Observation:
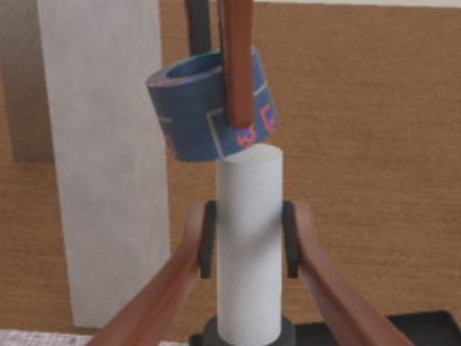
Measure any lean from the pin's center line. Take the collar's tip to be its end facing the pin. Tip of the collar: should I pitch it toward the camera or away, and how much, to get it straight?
Toward, 3°
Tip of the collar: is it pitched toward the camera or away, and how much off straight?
Away, 3°
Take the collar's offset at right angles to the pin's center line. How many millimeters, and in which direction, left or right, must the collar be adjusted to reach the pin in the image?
6.0 mm, right
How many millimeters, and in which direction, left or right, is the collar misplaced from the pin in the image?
6.0 mm, left
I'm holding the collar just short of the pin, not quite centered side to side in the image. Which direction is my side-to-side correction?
Rightward.
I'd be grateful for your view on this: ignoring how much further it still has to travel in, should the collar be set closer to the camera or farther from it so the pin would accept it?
farther
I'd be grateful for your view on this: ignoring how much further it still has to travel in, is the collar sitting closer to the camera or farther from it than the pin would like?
closer
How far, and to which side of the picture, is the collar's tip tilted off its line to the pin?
16° to the right
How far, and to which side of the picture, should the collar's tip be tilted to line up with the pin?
16° to the left
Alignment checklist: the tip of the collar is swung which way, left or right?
right
